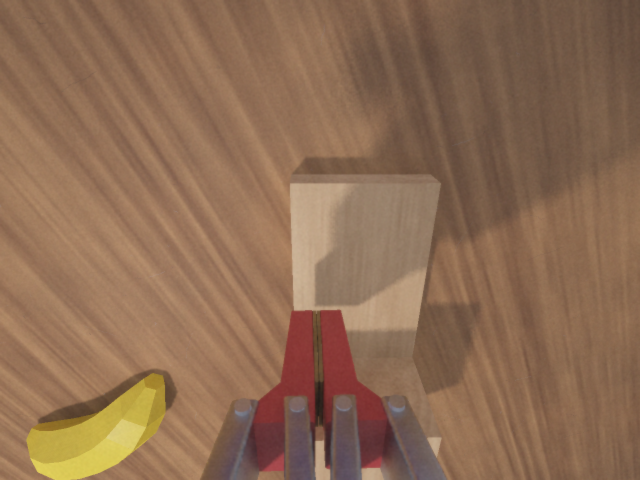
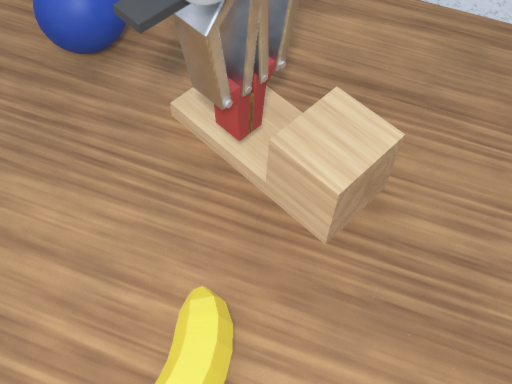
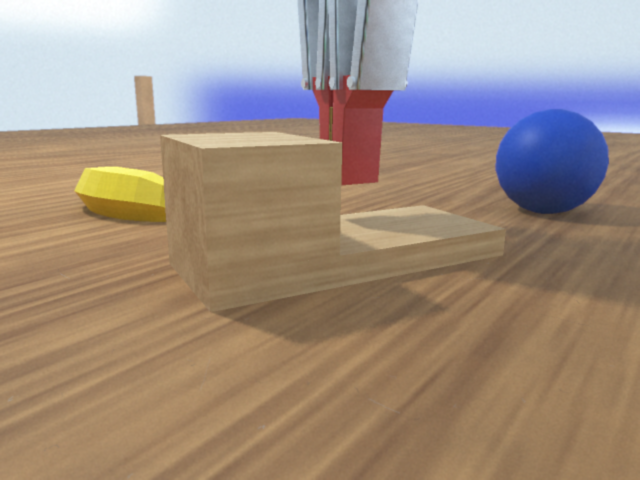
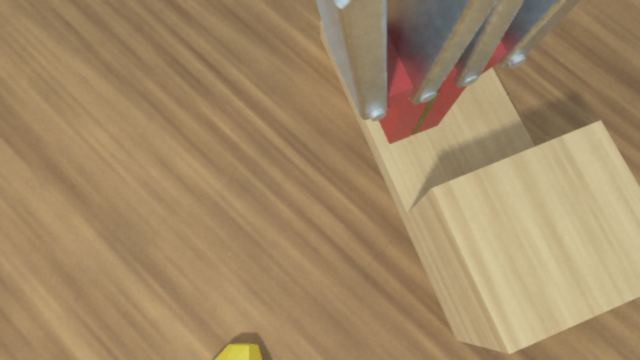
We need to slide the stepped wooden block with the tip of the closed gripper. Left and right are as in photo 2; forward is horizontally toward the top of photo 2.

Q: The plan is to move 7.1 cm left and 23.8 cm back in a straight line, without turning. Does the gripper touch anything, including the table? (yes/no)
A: no
